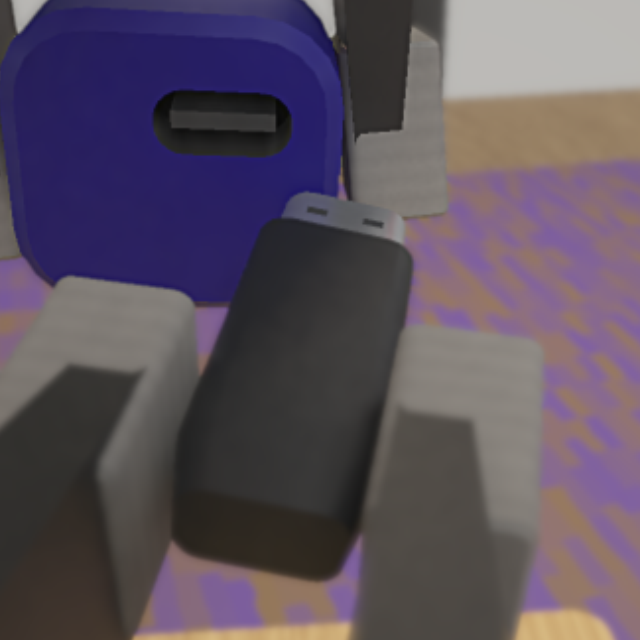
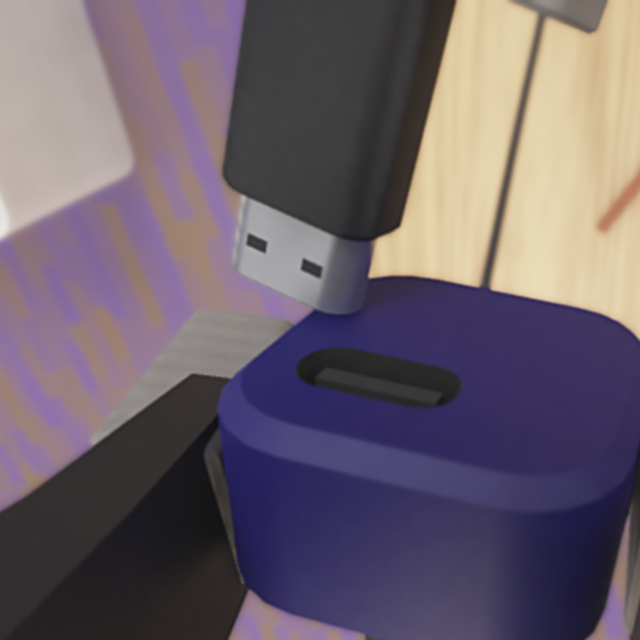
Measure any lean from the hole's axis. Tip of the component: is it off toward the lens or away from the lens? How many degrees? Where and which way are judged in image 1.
Toward the lens, 5°

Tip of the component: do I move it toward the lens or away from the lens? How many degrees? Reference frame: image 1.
Away from the lens, 5°

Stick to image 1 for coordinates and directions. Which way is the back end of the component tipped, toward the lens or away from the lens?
Away from the lens

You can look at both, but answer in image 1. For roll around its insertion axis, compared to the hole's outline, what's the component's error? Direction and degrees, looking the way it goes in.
Clockwise 6°

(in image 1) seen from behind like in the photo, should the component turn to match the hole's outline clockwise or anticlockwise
anticlockwise

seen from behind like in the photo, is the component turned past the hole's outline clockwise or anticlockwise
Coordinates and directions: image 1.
clockwise

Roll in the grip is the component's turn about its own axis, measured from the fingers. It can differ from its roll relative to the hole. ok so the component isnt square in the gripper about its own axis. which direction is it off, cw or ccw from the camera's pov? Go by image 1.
cw

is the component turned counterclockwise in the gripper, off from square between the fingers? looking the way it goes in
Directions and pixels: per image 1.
no

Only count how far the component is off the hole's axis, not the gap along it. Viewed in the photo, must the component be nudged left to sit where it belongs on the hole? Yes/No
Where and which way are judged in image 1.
Yes

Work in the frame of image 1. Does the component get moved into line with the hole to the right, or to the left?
left

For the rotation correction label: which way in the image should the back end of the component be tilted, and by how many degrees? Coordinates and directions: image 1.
Right, 11°

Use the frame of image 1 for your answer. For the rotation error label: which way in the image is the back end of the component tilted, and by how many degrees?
Left, 11°

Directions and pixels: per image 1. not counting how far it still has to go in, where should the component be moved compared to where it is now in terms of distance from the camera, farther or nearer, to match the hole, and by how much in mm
nearer, 9 mm
